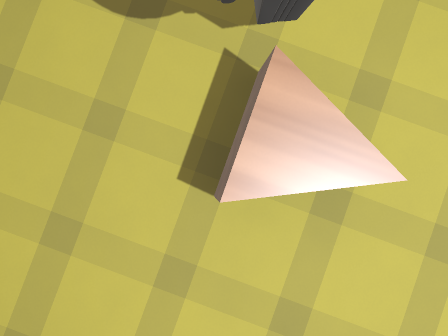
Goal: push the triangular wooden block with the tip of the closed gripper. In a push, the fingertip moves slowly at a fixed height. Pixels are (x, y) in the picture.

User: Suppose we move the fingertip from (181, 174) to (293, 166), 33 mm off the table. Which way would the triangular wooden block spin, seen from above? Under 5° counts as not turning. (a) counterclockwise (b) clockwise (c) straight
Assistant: a

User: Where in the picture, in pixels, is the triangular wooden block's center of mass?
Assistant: (288, 145)

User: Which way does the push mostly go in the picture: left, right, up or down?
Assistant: right
